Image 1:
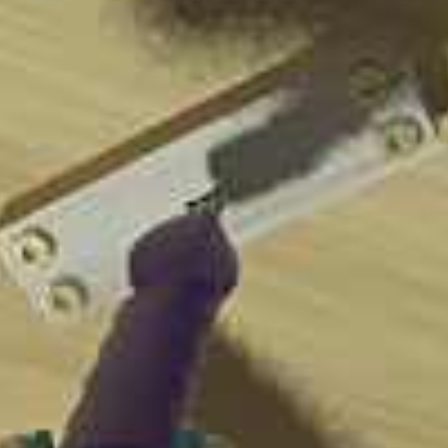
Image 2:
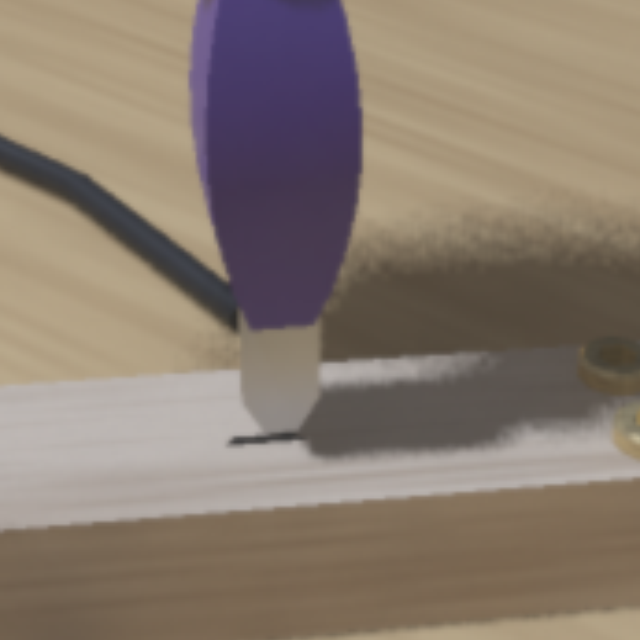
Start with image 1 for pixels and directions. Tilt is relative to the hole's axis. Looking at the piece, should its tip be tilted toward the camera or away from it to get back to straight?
toward
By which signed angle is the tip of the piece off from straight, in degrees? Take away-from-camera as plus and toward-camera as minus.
+3°
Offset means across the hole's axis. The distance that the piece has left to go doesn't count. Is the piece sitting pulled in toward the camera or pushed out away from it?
Pulled in toward the camera, 0.7 mm.
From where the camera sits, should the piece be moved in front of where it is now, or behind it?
behind
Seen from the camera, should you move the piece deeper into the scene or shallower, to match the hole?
Deeper
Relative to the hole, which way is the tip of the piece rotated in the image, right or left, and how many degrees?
Right, 4 degrees
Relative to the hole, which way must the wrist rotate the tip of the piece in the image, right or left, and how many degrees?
Left, 4 degrees
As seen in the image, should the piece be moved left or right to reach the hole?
Left
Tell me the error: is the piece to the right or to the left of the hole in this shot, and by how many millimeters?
To the right, 1.0 millimeters
